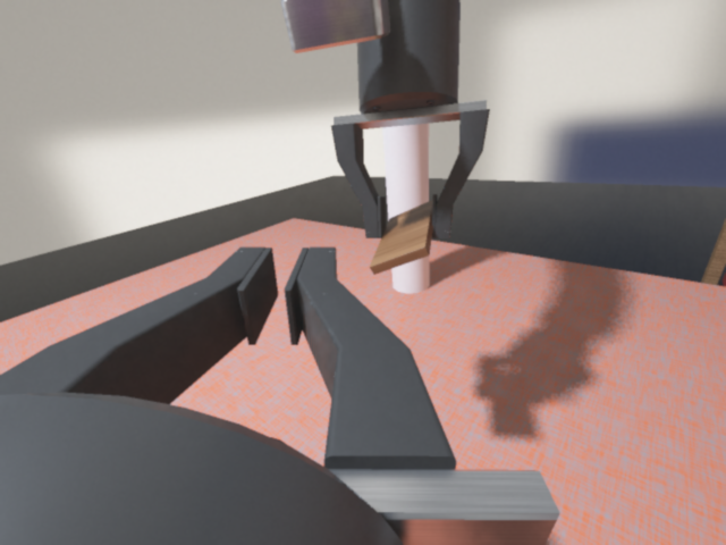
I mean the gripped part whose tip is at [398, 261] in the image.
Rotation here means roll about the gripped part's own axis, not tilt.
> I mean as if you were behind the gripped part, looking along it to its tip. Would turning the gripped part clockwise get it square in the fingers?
No
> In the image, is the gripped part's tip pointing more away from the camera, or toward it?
Toward
